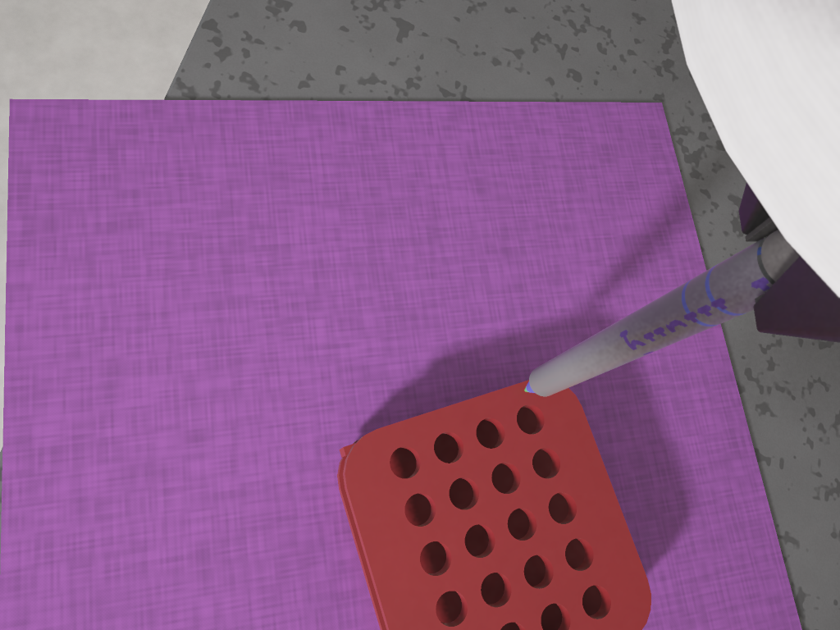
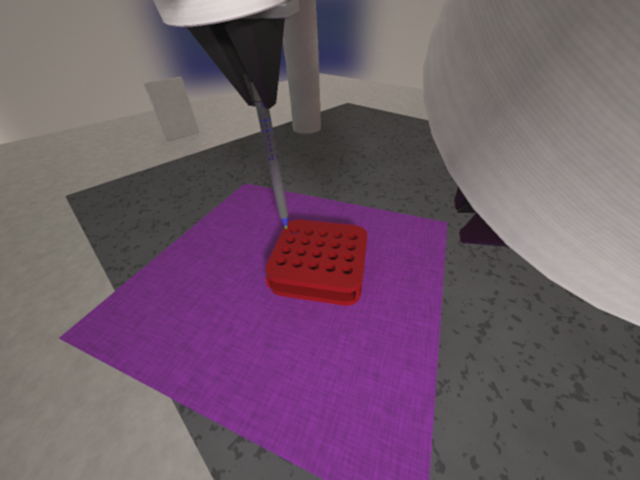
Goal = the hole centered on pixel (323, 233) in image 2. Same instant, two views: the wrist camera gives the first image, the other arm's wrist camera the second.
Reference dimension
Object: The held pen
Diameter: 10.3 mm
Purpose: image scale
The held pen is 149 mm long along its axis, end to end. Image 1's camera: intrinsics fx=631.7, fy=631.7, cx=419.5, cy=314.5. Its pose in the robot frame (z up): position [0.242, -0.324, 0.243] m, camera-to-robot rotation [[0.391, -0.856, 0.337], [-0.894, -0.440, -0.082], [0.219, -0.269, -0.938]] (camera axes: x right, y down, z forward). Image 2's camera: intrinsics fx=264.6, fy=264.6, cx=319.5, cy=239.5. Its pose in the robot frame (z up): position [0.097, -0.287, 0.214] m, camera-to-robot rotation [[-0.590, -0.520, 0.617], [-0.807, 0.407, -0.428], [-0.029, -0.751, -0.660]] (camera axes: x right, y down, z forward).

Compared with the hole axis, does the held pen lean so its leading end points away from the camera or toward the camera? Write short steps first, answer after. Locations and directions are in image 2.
Leading end at (286, 228)
50 mm back along its center line: (279, 191)
If it were straight, that would be at (280, 189)
The difference has a component of 1.3 px toward the camera
At about 0.51 px/mm, that's 1.3 / 0.51 = 2.5 mm
Its rear end leans asin(2.5 / 50) = 3° that way, so its leading end points away from the camera
So: Away

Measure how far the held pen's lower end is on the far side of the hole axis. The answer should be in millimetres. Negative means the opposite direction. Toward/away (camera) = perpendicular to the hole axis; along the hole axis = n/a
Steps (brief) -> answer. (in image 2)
Image 2: leading end at (286, 228), hole at (323, 233)
Image 1: leading end at (525, 390), hole at (562, 508)
Let g be the gap along the axis, d the offset away from image 2's camera, and s the offset to the right in image 2
s ≈ -40.4 mm
In image 2 it looks 7.2 mm out along the axis: 0.77 g + 0.64 d + 0.06 s = 7.2
In image 1 it looks -40.8 mm across the axis (down is positive): -0.62 d + 0.79 s = -40.8
Solving: g = 0.6 mm, d = 14.3 mm
So: 14.3

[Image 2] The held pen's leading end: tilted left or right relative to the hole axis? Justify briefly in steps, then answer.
Leading end at (286, 228)
50 mm back along its center line: (279, 191)
If it were straight, that would be at (280, 189)
The difference has a component of 1.7 px left
At about 1.0 px/mm, that's 1.7 / 1.0 = 1.7 mm
Its rear end leans asin(1.7 / 50) = 2° that way, so its leading end points right
So: Right
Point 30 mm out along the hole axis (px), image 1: (604, 509)
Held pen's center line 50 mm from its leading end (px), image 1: (580, 363)
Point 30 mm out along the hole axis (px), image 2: (322, 211)
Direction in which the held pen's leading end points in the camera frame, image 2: [0.06, 0.71, 0.70]
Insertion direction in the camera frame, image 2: [0.03, 0.75, 0.66]
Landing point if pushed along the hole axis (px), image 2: (286, 228)
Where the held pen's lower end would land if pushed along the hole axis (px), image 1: (525, 390)

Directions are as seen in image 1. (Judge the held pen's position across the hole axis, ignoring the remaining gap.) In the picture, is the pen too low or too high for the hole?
It's too high in the picture.

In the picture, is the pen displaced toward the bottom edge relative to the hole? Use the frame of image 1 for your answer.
No
